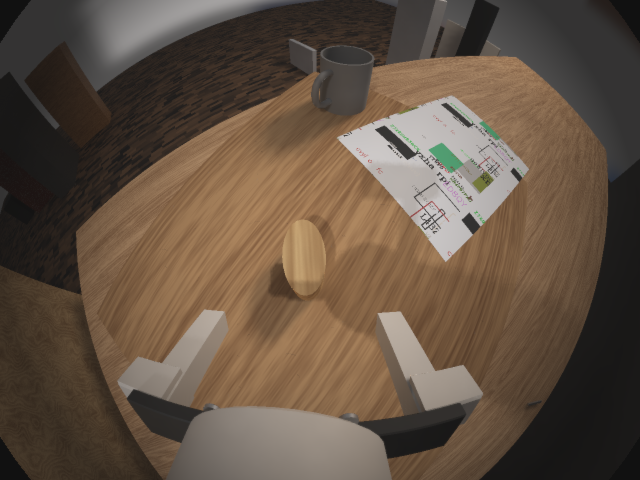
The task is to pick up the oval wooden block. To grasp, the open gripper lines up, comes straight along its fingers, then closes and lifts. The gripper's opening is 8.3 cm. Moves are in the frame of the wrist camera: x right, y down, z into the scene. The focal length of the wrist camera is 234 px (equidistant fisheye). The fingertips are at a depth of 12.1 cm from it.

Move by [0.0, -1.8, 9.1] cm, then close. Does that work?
Yes

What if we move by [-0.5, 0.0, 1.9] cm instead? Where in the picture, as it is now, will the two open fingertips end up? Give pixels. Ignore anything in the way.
[231, 309] and [361, 311]

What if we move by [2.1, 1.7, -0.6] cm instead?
[261, 354] and [411, 349]

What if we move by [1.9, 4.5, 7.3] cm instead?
[282, 341] and [375, 340]

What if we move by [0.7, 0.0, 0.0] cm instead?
[238, 320] and [387, 320]
